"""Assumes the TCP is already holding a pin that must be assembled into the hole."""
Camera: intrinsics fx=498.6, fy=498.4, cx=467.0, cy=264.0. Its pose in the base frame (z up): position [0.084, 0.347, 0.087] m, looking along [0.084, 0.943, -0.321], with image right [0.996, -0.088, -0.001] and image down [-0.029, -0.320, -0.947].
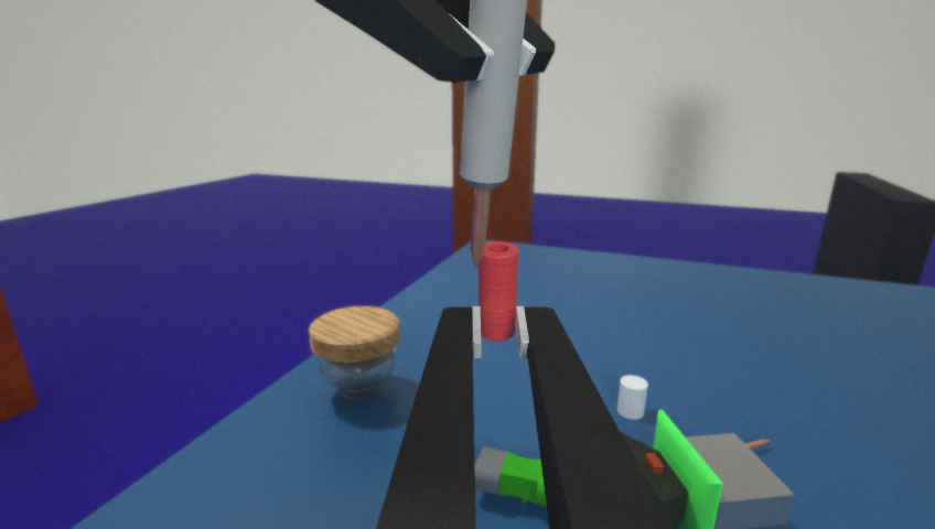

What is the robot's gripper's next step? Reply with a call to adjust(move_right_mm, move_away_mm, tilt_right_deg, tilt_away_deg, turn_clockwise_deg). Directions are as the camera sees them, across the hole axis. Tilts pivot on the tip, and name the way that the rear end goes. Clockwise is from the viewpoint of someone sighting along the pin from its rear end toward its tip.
adjust(5.0, 14.3, -4, 4, 0)

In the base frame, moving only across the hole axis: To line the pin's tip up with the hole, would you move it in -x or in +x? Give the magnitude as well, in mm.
+x, 6.8 mm

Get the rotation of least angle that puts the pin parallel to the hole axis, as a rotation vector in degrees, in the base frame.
[-4, -4, -1]

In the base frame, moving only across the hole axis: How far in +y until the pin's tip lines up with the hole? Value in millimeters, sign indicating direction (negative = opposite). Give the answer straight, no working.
+13.5
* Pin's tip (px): (476, 268)
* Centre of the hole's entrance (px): (498, 248)
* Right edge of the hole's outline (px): (508, 248)
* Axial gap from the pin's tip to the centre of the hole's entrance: 1.5 mm
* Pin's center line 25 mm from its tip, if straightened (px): (476, 152)
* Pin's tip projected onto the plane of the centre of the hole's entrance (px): (476, 274)
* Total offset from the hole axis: 15.2 mm
